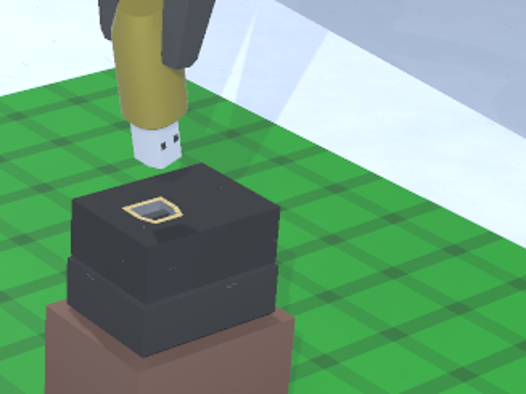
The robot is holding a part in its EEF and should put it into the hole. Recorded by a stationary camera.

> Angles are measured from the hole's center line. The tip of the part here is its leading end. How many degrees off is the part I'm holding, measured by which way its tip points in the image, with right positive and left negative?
7°
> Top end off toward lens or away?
toward
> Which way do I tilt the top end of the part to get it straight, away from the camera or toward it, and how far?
Away from the camera, 14 degrees
